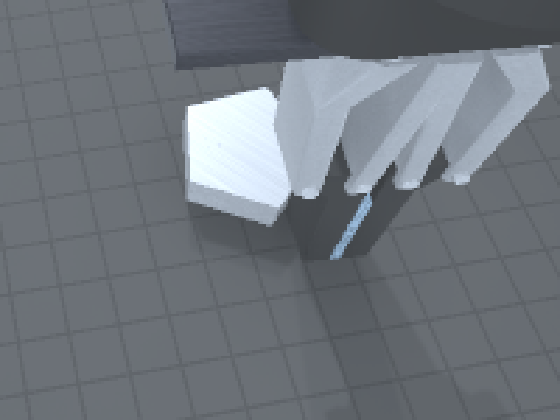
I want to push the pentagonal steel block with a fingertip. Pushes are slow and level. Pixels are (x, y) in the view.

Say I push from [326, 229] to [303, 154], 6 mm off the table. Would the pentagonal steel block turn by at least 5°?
Yes
